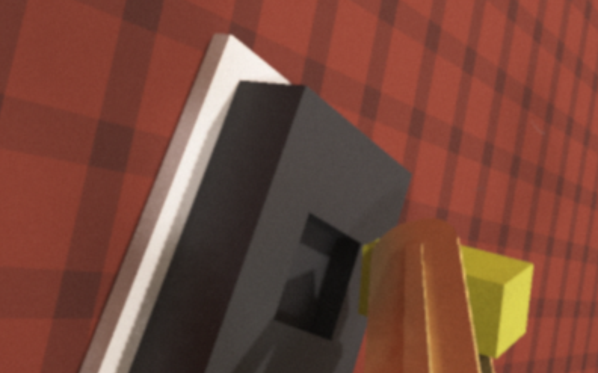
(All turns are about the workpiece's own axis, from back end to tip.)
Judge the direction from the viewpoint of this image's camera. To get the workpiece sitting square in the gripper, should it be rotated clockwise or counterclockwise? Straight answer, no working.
counterclockwise
